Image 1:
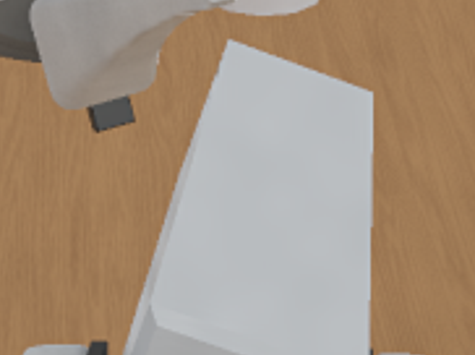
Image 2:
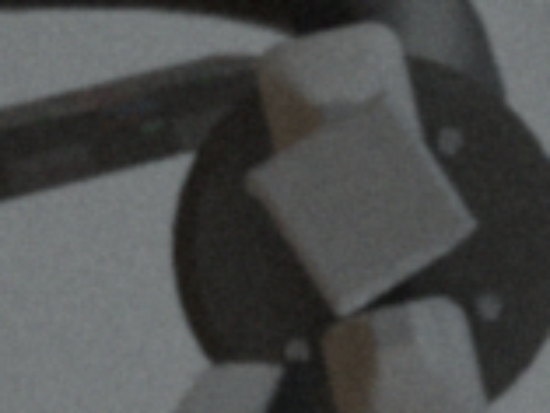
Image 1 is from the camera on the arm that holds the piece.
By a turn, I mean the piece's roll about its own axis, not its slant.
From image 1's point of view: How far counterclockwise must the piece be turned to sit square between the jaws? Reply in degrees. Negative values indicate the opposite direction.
20
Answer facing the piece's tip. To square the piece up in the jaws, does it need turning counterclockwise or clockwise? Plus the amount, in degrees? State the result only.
clockwise, 20 degrees
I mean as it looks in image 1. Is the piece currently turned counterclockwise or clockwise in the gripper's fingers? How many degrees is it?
clockwise, 20 degrees
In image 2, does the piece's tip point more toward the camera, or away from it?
toward
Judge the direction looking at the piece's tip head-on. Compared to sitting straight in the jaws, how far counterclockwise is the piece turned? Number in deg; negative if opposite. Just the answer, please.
20
